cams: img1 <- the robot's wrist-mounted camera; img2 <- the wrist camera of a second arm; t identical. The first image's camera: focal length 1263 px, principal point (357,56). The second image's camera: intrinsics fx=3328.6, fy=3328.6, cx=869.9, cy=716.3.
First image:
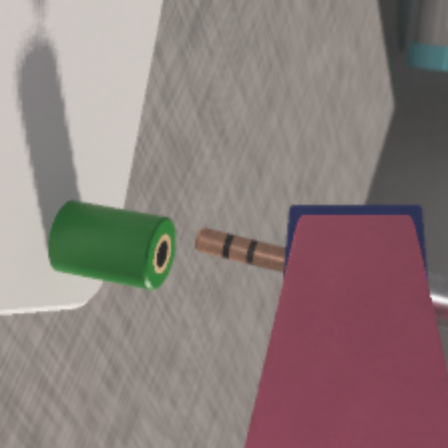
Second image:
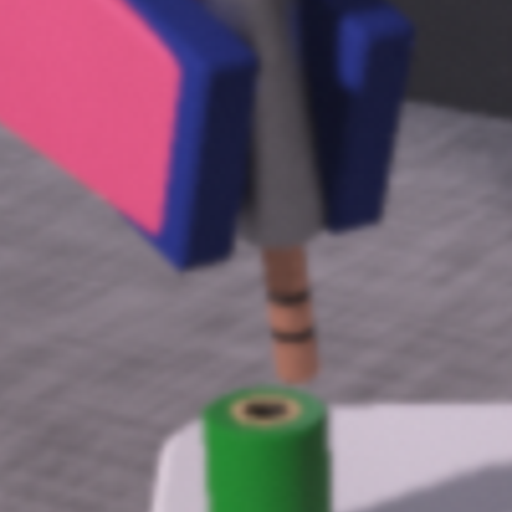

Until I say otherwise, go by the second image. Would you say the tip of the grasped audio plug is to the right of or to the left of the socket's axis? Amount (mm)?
3 mm right
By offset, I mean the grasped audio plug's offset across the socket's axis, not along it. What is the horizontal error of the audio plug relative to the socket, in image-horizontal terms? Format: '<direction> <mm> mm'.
right 3 mm
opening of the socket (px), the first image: (162,253)
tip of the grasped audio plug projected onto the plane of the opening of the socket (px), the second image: (300,421)
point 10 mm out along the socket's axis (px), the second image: (261,296)
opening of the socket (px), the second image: (266,410)
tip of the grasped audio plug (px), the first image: (197,238)
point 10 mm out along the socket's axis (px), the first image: (228,266)
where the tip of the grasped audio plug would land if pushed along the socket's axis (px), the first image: (171,233)
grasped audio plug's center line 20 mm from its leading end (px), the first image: (333,272)
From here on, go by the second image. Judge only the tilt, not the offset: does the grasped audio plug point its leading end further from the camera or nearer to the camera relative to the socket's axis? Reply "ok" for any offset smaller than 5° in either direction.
further
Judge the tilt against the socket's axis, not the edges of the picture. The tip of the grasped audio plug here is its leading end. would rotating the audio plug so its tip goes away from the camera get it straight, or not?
no
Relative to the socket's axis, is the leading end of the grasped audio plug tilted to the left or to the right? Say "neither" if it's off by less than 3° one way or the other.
right
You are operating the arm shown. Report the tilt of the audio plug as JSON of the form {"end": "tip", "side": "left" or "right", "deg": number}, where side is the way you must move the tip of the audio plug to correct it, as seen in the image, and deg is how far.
{"end": "tip", "side": "left", "deg": 4}
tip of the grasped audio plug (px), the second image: (299,376)
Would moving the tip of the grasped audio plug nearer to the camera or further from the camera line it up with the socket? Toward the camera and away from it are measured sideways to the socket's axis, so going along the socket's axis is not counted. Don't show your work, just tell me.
further
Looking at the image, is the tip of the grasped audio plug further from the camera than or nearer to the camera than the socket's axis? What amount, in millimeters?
2 mm nearer
